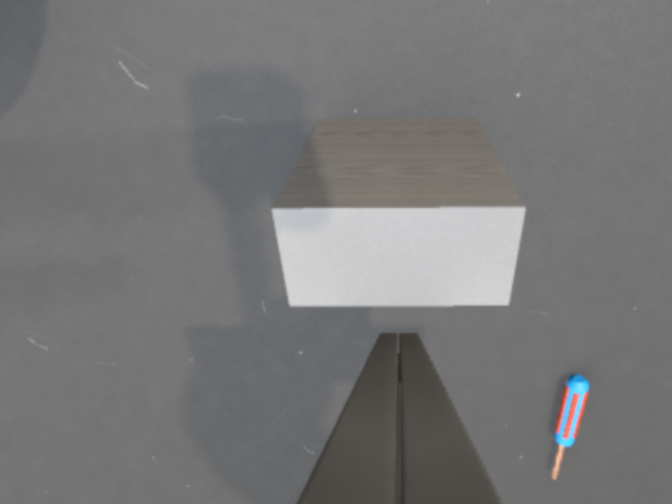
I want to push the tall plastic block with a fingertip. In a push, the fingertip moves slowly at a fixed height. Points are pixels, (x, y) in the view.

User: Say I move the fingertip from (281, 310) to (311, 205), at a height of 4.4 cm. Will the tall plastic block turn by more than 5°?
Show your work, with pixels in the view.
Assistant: In the view, it goes mostly up.
The center of mass is at (398, 196). Projected to the push's height, it's at (398, 208).
The push's line passes left of the center of mass.
Pushing up, left of the center of mass, turns it clockwise.
Answer: Yes.
